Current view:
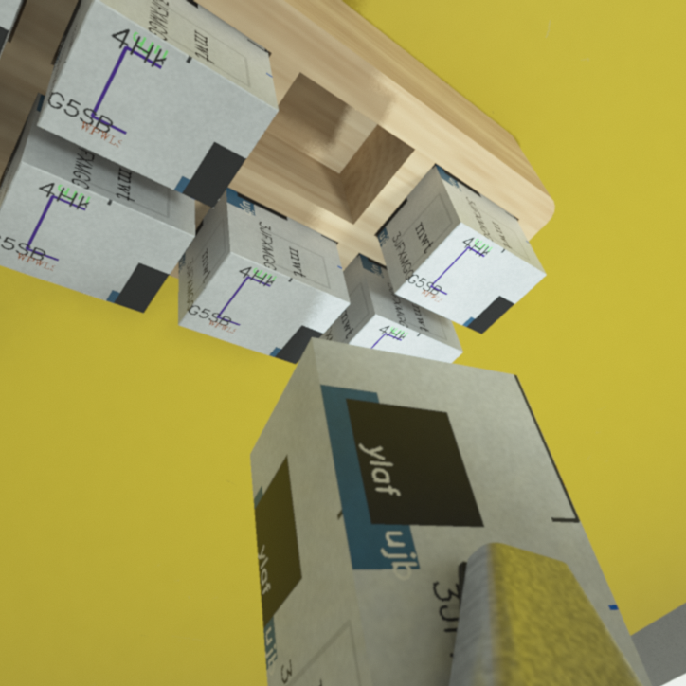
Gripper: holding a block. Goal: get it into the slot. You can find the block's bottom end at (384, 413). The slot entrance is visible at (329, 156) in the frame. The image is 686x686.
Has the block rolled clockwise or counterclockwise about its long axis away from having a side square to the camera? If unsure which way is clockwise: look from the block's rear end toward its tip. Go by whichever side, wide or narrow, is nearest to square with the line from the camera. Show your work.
Across its tip, its midline runs from (278, 399) to (473, 424)
Square to the camera, that would run from (276, 440) to (489, 386)
So it's rolled about 34° clockwise
Final answer: Clockwise
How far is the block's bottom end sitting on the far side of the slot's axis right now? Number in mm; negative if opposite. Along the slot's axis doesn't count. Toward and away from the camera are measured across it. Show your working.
Tip at (384, 413), slot at (329, 156)
Gap along the axis ≈ 85.7 mm
Pushed straight in, it lands at (312, 124)
Its miss has a component of 35.1 px towards the camera
Scale that way ≈ 3.88 px/mm
Offset = 35.1 / 3.88 = 9.0 mm
Final answer: -9.0
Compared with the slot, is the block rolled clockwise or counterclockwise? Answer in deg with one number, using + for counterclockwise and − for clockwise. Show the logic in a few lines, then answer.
Across its tip, its midline runs from (278, 399) to (473, 424)
Matched to the slot, that would run from (289, 383) to (460, 437)
So it's rolled about 12° counterclockwise
Final answer: 12
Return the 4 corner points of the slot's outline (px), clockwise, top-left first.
(300, 71), (415, 149), (353, 224), (239, 164)
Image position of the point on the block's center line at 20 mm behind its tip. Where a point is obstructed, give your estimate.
(414, 534)
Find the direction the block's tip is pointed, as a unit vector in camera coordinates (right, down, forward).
[-0.24, -0.74, 0.63]
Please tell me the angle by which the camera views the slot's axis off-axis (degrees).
31
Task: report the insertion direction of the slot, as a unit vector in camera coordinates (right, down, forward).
[-0.24, -0.74, 0.63]
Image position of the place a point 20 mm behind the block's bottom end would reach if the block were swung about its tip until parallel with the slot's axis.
(414, 534)
